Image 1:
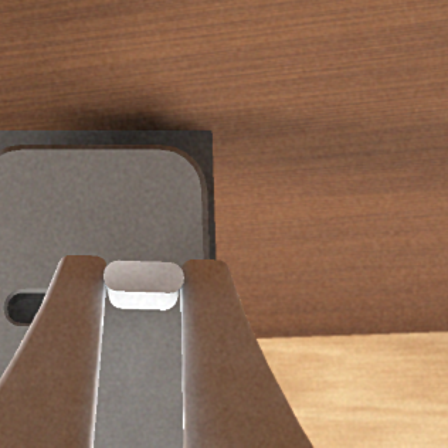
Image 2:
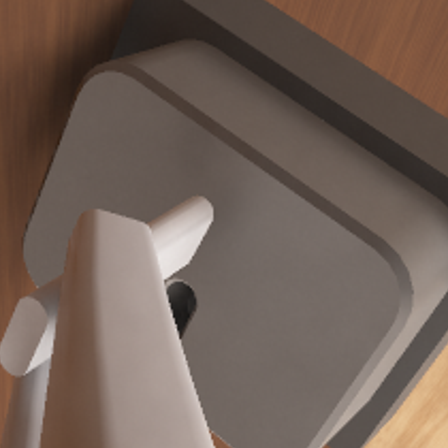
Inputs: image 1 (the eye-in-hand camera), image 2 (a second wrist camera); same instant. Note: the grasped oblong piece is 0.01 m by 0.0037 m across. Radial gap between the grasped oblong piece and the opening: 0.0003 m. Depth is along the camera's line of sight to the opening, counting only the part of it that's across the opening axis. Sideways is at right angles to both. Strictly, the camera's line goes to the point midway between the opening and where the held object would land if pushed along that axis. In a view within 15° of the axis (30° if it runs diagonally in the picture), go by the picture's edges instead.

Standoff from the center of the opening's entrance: 5 mm

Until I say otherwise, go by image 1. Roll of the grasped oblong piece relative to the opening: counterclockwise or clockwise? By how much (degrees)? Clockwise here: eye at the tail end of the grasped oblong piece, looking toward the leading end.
Clockwise, 2 degrees

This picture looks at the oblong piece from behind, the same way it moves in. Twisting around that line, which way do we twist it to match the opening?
Counterclockwise.

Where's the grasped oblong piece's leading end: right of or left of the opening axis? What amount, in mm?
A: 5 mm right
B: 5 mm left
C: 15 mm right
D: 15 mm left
C

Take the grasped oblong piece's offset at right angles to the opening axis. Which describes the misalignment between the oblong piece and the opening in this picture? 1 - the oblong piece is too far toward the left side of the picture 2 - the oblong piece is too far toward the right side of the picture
2
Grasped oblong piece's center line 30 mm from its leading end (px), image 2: (28, 333)

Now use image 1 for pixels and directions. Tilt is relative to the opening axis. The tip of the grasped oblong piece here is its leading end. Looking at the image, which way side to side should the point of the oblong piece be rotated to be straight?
Left
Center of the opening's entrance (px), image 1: (42, 307)
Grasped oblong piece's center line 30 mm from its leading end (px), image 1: (143, 277)
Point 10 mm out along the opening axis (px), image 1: (40, 300)
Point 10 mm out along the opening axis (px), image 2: (125, 345)
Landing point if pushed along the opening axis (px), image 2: (209, 220)
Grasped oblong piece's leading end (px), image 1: (143, 295)
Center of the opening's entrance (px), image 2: (169, 317)

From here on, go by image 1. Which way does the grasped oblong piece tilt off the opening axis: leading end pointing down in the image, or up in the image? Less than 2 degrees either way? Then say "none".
none

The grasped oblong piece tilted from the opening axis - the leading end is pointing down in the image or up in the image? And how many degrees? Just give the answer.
Up, 1 degree
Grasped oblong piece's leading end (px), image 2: (188, 231)
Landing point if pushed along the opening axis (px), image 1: (141, 298)

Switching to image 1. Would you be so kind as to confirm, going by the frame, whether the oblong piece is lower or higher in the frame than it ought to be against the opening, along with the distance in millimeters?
Higher, 1 mm

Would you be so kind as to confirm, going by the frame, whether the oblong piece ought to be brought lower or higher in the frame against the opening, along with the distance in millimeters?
Lower, 1 mm
